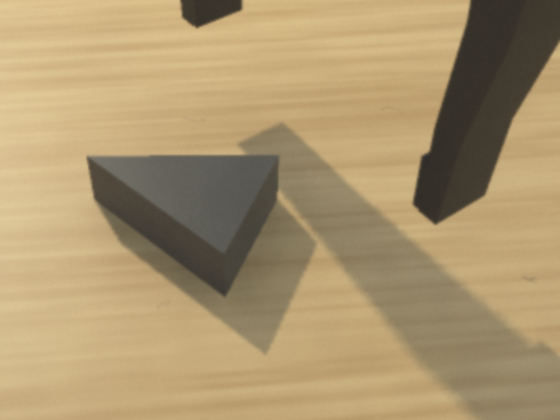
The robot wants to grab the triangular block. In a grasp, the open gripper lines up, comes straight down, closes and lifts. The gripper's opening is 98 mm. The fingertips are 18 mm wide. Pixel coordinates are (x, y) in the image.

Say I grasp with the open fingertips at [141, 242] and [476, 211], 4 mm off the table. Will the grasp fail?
Yes
